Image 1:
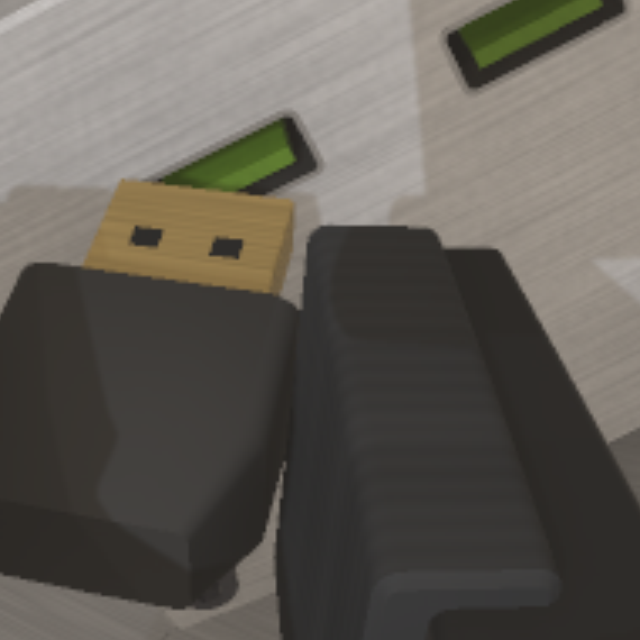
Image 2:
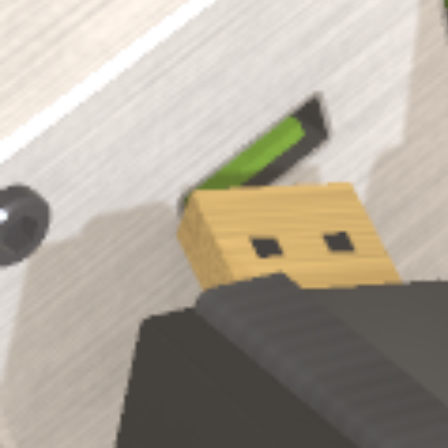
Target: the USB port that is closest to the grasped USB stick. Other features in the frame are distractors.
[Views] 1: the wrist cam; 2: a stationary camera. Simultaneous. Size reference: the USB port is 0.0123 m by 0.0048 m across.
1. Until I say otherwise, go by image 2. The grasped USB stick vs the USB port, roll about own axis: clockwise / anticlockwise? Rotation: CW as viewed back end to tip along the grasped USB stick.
Clockwise

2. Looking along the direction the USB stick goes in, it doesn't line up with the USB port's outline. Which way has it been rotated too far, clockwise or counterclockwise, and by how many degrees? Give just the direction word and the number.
clockwise 26.5

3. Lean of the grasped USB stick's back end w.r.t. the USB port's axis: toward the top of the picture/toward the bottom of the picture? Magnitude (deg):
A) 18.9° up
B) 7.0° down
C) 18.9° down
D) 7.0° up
C

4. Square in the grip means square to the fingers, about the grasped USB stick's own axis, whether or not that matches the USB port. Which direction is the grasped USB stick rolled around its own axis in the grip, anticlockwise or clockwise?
Anticlockwise

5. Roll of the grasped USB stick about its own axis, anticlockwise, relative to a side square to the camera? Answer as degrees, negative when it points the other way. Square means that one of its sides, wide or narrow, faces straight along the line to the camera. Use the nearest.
-33.5

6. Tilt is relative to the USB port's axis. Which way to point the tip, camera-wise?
Toward the camera.

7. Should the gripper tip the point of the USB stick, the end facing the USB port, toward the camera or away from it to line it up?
Toward the camera
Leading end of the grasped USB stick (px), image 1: [207, 212]
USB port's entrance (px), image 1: [225, 180]
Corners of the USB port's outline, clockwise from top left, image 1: [130, 192], [290, 113], [320, 167], [163, 244]
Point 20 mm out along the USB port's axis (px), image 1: [256, 350]
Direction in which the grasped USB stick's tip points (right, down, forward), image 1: [0.28, -0.55, 0.78]
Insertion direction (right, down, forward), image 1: [-0.01, -0.41, 0.91]
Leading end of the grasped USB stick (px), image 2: [263, 207]
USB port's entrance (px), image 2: [255, 168]
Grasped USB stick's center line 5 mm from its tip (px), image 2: [290, 260]
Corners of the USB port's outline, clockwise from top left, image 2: [179, 199], [316, 93], [328, 138], [193, 243]
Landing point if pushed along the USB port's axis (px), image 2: [236, 185]
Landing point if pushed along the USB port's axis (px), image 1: [204, 192]

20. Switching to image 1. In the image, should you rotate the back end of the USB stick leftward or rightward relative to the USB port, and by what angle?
Rightward, 18.6°

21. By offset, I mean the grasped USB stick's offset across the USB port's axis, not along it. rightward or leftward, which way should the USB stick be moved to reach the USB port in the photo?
rightward
